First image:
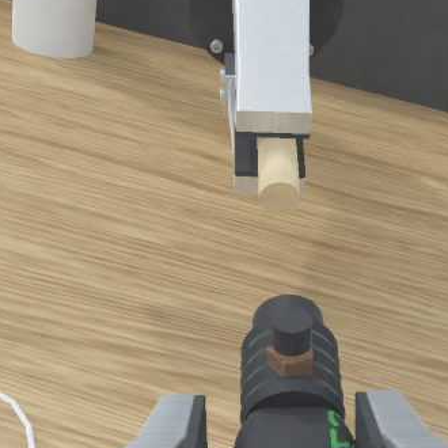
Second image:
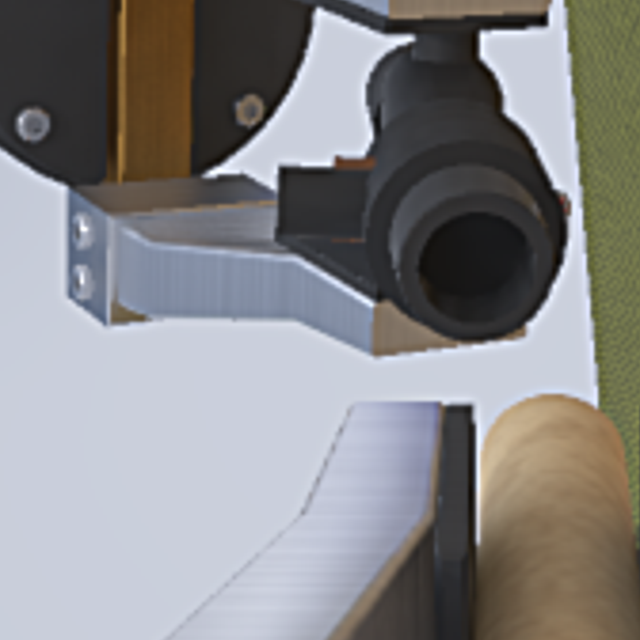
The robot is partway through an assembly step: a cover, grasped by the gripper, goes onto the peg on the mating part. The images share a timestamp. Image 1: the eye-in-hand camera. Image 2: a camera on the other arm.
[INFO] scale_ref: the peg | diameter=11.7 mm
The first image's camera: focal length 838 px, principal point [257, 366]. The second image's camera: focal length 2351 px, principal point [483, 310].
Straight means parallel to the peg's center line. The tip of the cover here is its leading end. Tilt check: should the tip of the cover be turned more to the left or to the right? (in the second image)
left

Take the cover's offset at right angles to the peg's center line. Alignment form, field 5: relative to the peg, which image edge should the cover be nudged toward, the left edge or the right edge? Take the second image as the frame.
Right edge
